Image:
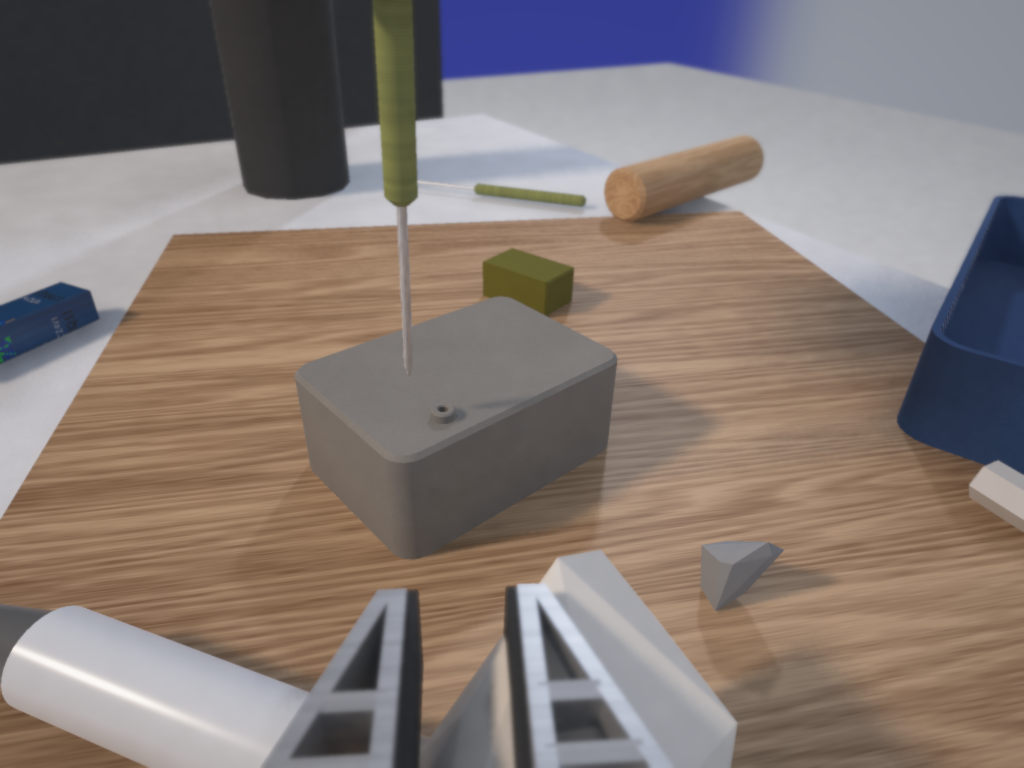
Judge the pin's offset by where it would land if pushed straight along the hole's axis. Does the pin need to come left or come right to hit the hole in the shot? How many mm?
Right, 7 mm
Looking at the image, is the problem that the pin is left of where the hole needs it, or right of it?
It's left of it.
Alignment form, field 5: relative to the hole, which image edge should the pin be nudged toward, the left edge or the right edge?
Right edge
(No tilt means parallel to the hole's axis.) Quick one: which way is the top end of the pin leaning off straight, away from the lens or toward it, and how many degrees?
Toward the lens, 3°
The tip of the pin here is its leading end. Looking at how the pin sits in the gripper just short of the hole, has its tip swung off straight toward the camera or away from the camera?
Its tip has swung 3° away from the camera.
